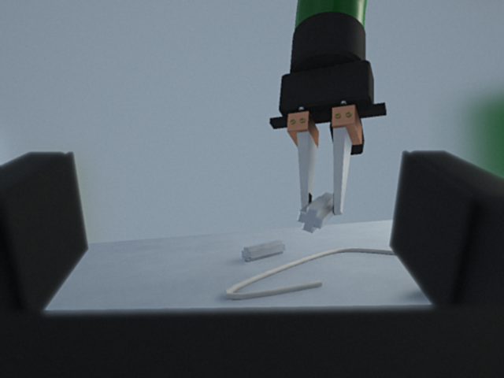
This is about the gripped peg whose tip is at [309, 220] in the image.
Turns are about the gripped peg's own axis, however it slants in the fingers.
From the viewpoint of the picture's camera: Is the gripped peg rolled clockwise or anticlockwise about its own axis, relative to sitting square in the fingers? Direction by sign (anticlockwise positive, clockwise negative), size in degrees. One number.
-21
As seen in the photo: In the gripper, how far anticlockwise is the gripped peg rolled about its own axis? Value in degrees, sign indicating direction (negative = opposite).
-21
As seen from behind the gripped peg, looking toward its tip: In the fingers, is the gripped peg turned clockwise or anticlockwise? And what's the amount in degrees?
Anticlockwise, 21°
